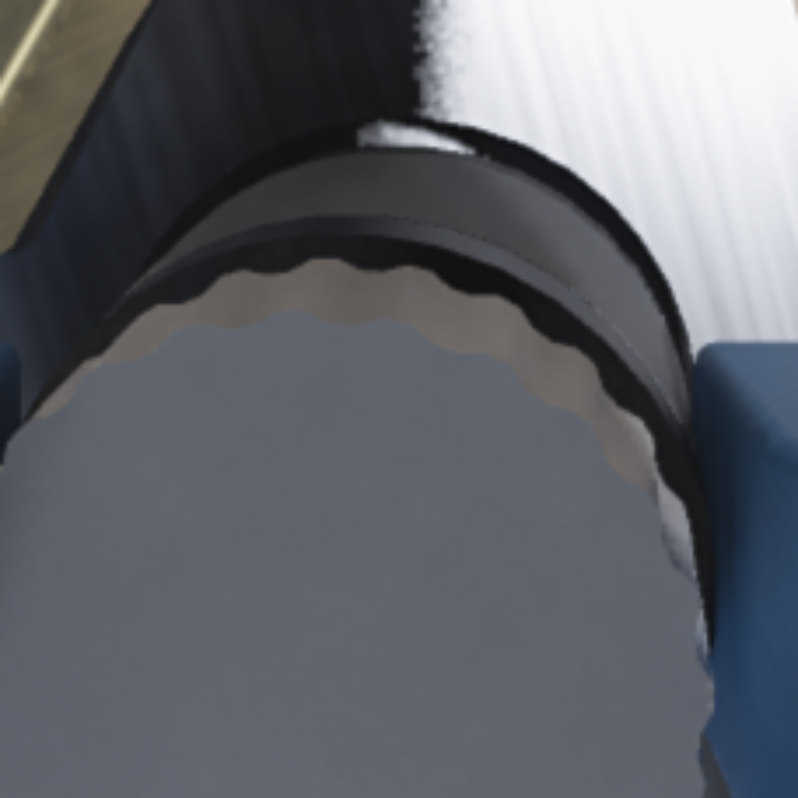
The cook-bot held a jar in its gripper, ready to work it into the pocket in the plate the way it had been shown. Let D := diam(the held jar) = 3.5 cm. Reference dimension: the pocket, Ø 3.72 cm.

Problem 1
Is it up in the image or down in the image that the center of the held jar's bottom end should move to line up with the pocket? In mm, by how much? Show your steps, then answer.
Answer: Leading end at [402, 421], pocket at [400, 413]
Gap along the axis ≈ 1.7 mm
Pushed straight in, it lands at [401, 415]
Its miss has a component of 1.3 px down in the image
Scale that way ≈ 15.66 px/mm
Offset = 1.3 / 15.66 = 0.1 mm
Answer: up, 0.1 mm
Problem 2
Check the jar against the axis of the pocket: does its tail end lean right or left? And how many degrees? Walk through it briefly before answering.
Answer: Leading end at [402, 421]
30 mm back along its center line: [354, 569]
If it were straight, that would be at [413, 558]
The difference has a component of 59.5 px left
At about 20.32 px/mm, that's 59.5 / 20.32 = 2.9 mm
Its tail end leans asin(2.9 / 30) = 6° that way, so its leading end points right
Answer: left, 6 deg
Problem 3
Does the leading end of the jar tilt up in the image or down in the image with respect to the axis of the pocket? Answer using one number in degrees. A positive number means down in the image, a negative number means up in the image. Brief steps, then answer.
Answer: Leading end at [402, 421]
30 mm back along its center line: [354, 569]
If it were straight, that would be at [413, 558]
The difference has a component of 11.6 px down in the image
At about 19.7 px/mm, that's 11.6 / 19.7 = 0.6 mm
Its tail end leans asin(0.6 / 30) = 1° that way, so its leading end points up in the image
Answer: -1
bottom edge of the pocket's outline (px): [399, 699]
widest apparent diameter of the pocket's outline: 594 px
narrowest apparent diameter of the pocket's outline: 576 px
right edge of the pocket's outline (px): [697, 413]
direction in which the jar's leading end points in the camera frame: [0.10, -0.16, 0.98]
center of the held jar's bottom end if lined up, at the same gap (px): [401, 419]
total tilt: 6 deg
